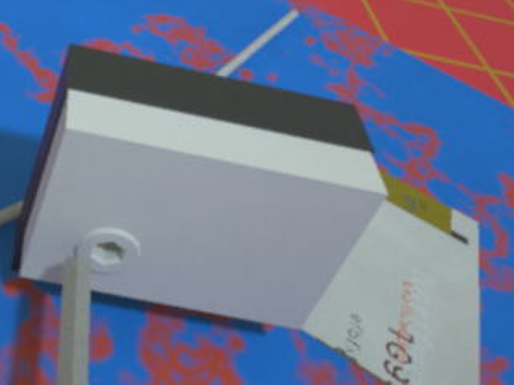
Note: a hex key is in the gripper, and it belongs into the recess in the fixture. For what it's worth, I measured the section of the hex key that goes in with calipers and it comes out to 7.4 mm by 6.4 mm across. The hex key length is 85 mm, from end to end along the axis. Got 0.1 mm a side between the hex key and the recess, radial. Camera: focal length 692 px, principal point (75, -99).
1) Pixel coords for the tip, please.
(77, 262)
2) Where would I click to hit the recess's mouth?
(108, 253)
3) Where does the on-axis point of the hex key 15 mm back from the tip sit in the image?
(74, 324)
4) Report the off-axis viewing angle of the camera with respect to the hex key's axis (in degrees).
54.9
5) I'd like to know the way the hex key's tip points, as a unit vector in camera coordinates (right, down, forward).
[0.04, -0.46, 0.89]
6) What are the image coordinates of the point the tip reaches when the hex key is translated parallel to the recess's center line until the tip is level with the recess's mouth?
(78, 246)
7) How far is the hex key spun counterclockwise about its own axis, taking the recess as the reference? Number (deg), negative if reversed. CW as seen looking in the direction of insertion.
11.6
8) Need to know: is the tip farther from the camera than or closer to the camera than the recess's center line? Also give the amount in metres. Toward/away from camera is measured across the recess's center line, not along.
0.002 m closer
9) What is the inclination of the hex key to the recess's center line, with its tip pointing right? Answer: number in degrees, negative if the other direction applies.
0.0
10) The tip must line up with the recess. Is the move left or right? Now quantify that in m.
0.008 m right
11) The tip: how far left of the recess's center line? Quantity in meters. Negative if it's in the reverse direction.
0.008
